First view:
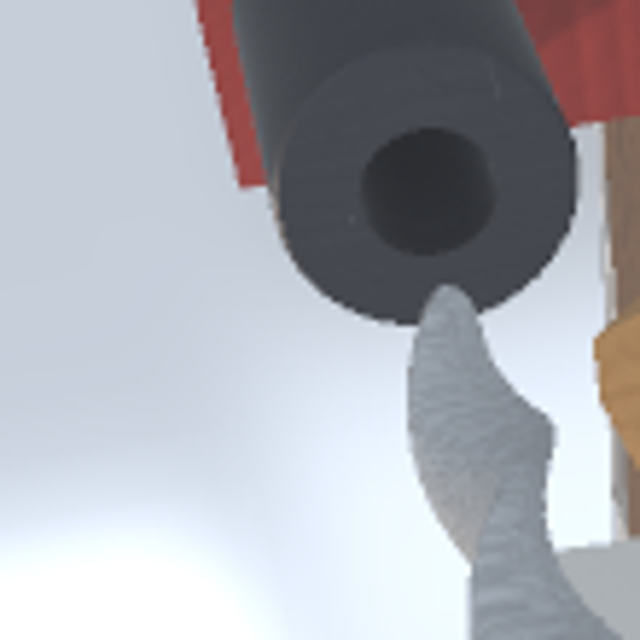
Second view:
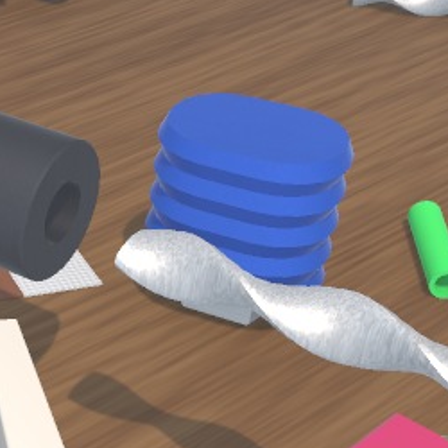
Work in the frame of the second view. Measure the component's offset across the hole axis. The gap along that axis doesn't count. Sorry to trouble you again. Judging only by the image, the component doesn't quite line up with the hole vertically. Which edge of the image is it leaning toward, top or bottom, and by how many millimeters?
Bottom, 1.3 mm
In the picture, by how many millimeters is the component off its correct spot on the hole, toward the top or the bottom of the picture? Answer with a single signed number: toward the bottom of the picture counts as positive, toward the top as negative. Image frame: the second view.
+1.3 mm
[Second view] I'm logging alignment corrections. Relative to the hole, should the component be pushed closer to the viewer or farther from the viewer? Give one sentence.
It should be pushed farther from the viewer.
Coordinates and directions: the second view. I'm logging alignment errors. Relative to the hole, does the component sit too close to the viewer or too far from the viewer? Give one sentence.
It sits too close to the viewer.
